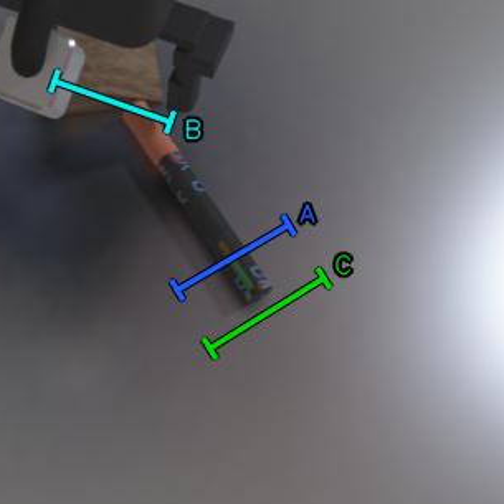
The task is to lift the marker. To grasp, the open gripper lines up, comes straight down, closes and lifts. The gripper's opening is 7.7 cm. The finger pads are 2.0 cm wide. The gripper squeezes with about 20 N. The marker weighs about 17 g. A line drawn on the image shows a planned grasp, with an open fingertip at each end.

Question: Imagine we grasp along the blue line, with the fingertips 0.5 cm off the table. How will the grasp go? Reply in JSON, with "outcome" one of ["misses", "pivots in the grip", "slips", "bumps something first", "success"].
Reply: {"outcome": "success"}
